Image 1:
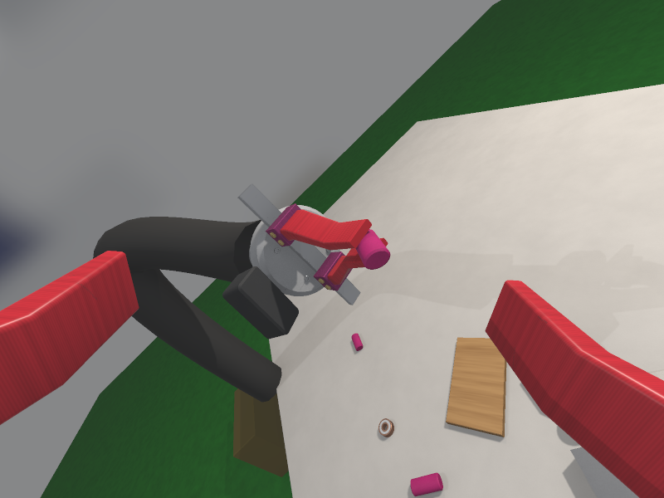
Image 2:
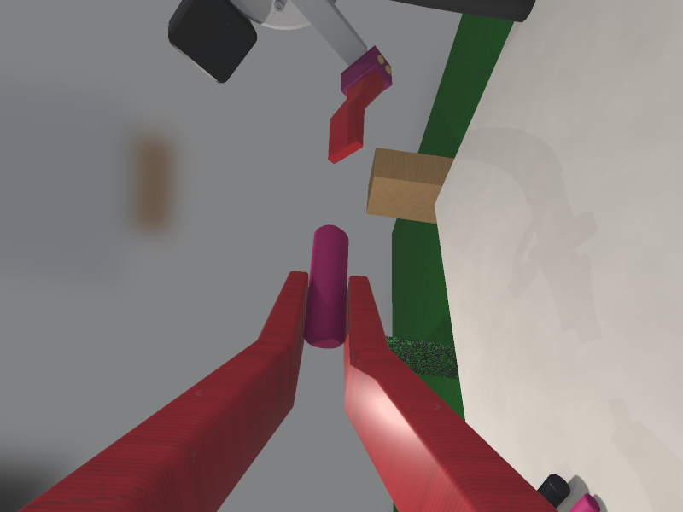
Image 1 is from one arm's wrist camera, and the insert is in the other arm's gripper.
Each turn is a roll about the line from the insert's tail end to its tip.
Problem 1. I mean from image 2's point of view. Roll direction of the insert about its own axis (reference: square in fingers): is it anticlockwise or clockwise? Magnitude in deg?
11° anticlockwise
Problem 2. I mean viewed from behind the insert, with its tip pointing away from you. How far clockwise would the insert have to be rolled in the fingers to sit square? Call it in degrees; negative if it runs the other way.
11
